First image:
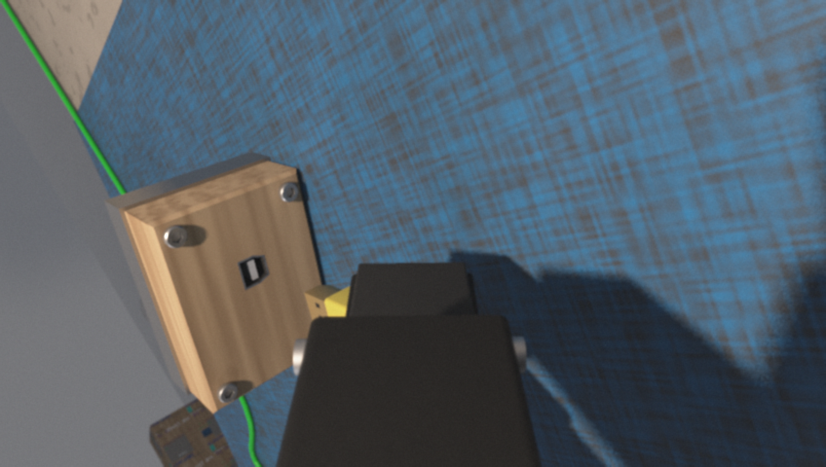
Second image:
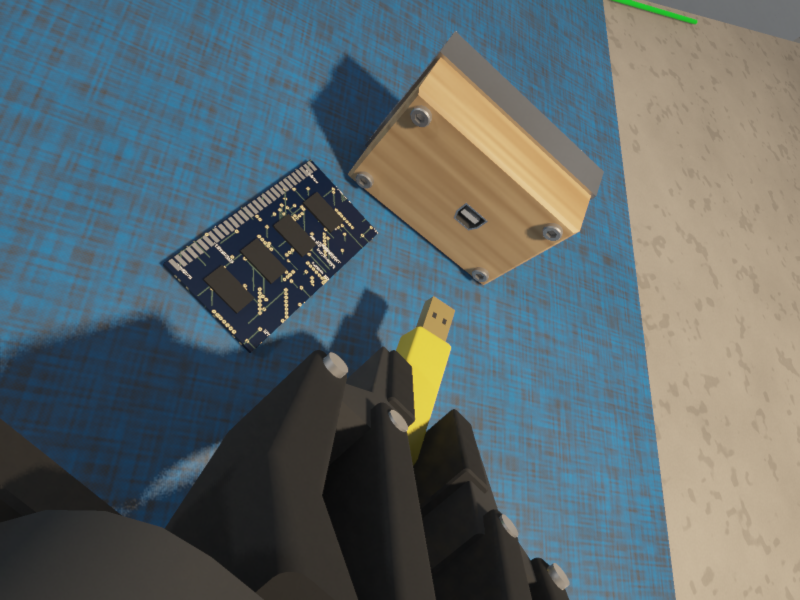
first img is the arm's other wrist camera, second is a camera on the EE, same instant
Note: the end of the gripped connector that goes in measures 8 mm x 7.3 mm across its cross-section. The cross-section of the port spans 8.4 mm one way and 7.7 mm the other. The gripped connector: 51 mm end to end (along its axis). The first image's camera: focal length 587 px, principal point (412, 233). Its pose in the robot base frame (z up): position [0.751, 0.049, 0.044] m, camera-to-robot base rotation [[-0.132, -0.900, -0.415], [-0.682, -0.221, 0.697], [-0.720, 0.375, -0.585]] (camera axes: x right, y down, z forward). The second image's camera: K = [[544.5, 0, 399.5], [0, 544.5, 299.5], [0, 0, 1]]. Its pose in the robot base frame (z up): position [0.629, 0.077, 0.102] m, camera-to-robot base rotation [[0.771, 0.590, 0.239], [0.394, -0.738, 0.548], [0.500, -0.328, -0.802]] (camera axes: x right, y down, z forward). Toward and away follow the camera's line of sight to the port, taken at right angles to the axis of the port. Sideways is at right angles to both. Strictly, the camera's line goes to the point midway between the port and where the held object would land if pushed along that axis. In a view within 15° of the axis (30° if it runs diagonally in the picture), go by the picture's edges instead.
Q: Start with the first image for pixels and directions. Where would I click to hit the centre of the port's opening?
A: (254, 270)
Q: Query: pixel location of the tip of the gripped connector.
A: (319, 300)
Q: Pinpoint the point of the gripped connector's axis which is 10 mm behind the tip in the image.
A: (341, 309)
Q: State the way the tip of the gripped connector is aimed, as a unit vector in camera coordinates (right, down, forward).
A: [-0.64, -0.15, 0.75]
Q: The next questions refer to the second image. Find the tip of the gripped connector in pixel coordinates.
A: (437, 307)
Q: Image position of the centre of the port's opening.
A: (468, 218)
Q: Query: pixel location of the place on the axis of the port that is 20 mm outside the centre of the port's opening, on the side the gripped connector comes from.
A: (448, 260)
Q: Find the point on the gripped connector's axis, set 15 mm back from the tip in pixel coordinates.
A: (423, 349)
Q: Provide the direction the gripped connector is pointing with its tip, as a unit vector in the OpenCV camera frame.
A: [0.30, -0.78, 0.55]
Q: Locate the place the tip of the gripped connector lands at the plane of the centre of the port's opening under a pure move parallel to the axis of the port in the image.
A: (477, 222)
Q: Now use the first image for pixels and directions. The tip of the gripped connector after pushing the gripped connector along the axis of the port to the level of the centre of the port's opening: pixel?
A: (248, 262)
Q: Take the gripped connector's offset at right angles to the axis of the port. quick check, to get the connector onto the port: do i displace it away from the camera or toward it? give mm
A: away from the camera, 3.0 mm
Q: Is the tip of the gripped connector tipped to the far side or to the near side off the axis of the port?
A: Far side
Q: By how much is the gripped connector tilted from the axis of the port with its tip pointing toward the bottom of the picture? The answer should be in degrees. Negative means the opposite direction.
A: 2
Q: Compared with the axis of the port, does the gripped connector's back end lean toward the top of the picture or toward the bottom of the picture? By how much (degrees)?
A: 2 deg up
